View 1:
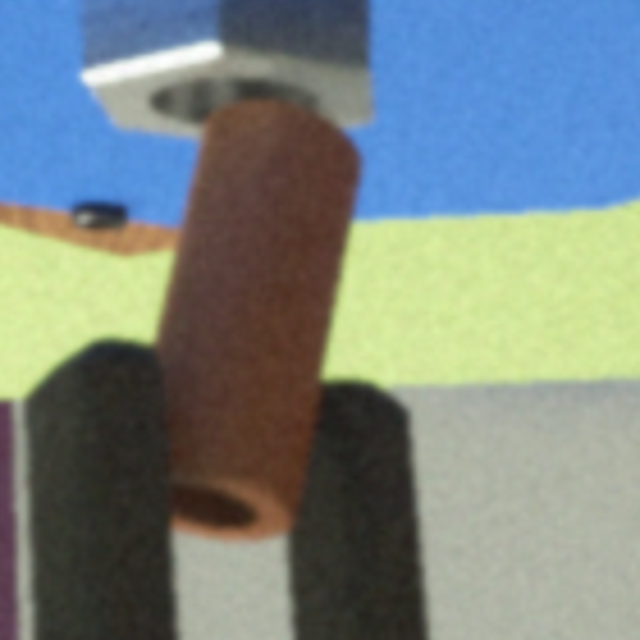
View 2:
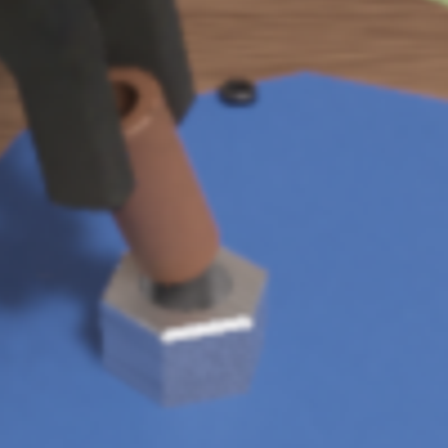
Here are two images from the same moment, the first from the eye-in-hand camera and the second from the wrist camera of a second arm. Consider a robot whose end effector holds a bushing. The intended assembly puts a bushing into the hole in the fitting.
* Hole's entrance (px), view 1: (236, 104)
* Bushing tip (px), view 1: (282, 153)
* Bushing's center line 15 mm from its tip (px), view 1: (242, 340)
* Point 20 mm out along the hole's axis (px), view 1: (243, 390)
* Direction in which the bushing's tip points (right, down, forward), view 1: [0.14, -0.93, 0.35]
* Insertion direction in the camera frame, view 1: [-0.03, -1.00, 0.00]
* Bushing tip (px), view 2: (176, 246)
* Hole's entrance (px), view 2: (185, 283)
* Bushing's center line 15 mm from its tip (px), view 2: (142, 171)
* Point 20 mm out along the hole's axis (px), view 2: (187, 149)
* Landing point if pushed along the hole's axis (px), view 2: (176, 269)
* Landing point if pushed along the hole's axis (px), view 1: (281, 102)
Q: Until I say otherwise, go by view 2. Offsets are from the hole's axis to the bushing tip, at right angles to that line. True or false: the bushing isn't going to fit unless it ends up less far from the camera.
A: True
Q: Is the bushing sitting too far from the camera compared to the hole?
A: Yes
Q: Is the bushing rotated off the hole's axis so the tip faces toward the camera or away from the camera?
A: Away
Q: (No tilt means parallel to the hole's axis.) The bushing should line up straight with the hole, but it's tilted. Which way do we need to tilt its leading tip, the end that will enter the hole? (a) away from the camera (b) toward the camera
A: b
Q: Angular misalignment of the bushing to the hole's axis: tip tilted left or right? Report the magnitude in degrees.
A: 16° right
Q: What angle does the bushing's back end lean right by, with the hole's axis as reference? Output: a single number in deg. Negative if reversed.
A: -16
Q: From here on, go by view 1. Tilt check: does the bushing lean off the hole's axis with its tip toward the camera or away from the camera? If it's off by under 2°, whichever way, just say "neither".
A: Away
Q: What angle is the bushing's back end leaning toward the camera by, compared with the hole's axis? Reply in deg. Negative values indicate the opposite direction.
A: +20
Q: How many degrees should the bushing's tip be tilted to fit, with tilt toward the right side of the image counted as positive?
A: -12°
